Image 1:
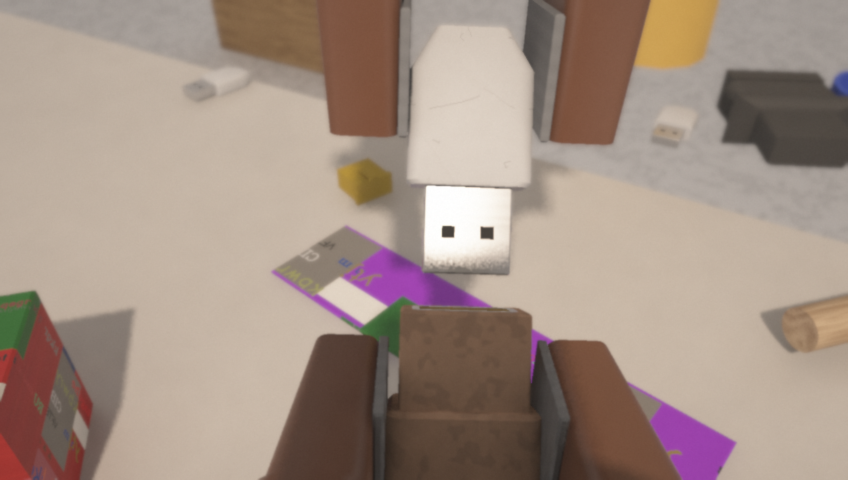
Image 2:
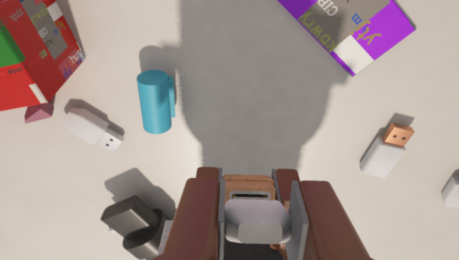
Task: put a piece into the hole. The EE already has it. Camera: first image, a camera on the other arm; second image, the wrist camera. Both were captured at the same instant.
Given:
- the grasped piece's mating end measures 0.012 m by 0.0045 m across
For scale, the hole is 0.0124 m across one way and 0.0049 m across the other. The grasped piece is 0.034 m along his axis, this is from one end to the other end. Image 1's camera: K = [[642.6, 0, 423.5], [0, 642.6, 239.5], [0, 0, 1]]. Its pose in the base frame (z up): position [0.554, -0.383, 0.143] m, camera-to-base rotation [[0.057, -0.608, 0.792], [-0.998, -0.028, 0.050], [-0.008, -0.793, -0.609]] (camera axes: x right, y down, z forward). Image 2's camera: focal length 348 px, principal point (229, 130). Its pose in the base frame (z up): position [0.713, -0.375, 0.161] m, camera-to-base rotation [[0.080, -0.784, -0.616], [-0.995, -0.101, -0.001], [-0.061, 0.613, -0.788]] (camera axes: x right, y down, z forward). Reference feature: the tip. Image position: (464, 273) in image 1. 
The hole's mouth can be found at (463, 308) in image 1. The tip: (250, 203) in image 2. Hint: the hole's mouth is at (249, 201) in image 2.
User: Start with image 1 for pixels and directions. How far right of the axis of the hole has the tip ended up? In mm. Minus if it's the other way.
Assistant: 0.0
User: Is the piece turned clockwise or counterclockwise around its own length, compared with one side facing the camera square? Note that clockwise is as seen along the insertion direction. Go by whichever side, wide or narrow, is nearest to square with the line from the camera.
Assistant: counterclockwise
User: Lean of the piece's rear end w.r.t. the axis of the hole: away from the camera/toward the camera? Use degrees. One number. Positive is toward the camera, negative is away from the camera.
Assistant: 0
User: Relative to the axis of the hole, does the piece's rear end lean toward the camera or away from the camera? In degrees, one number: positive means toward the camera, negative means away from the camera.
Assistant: 0
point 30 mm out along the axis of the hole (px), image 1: (469, 94)
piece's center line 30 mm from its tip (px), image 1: (471, 58)
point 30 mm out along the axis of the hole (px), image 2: (256, 223)
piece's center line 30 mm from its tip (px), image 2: (258, 229)
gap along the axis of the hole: 4.9 mm
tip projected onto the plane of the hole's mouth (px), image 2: (249, 201)
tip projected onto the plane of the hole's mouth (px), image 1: (463, 308)
